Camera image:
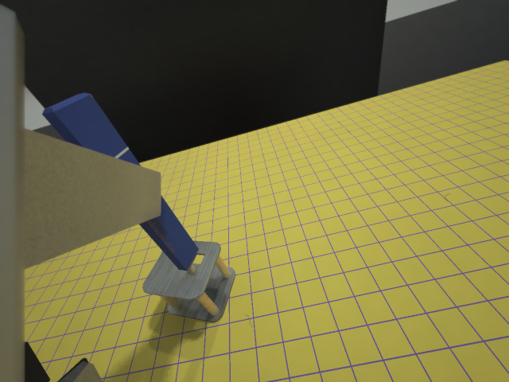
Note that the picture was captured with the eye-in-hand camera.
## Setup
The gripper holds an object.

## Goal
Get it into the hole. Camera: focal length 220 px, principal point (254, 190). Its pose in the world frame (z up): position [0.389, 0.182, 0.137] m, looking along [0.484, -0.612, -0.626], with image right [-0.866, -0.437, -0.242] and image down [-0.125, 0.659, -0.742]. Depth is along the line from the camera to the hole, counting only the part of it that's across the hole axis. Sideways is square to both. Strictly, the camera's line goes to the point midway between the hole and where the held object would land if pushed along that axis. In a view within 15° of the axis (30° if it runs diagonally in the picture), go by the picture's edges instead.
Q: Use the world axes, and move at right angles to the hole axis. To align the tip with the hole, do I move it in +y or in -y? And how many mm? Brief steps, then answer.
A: Move right ≈ 1.0 mm, along [-0.37, -0.93, 0.00]
Move away from the camera ≈ 7.7 mm, along [0.93, -0.37, 0.00]
y: 1.0 × -0.93 + 7.7 × -0.37 = -3.8 mm
Final answer: -y, 3.8 mm
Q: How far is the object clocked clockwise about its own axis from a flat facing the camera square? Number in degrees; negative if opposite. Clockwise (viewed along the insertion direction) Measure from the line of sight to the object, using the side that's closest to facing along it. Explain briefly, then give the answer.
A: Across its tip, its midline runs from (184, 269) to (194, 251)
Square to the camera, that would run from (180, 267) to (198, 252)
So it's rolled about 32° counterclockwise
Final answer: -32
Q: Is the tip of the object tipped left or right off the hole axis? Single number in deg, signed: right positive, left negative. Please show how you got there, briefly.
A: Tip at (189, 260)
50 mm back along its center line: (127, 180)
If it were straight, that would be at (127, 180)
The difference has a component of 0.0 px right
At about 3.2 px/mm, that's 0.0 / 3.2 = 0.0 mm
Its upper end leans asin(0.0 / 50) = 0° that way
Final answer: 0
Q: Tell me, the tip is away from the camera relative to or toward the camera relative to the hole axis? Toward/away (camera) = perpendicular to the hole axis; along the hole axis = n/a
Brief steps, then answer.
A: Tip at (189, 260), hole at (195, 263)
Gap along the axis ≈ 13.4 mm
Pushed straight in, it lands at (200, 273)
Its miss has a component of 10.9 px toward the camera
Scale that way ≈ 1.42 px/mm
Offset = 10.9 / 1.42 = 7.7 mm
Final answer: toward
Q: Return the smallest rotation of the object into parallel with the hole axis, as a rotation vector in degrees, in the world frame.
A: [0, 0, 0]
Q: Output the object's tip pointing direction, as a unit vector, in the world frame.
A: [0.00, 0.00, -1.00]
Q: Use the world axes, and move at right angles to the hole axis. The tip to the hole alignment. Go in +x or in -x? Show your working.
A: Move right ≈ 1.0 mm, along [-0.37, -0.93, 0.00]
Move away from the camera ≈ 7.7 mm, along [0.93, -0.37, 0.00]
x: 1.0 × -0.37 + 7.7 × 0.93 = 6.8 mm
Final answer: +x
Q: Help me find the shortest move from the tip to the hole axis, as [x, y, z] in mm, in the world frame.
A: [6.8, -3.8, 0.0]
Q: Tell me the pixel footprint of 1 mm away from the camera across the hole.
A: 1.4
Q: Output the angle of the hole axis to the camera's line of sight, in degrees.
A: 42 degrees
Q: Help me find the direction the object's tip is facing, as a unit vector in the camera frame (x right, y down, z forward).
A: [0.24, 0.74, 0.63]
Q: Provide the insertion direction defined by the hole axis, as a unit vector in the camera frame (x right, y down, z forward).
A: [0.24, 0.74, 0.63]
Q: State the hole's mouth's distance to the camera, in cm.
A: 13.1 cm
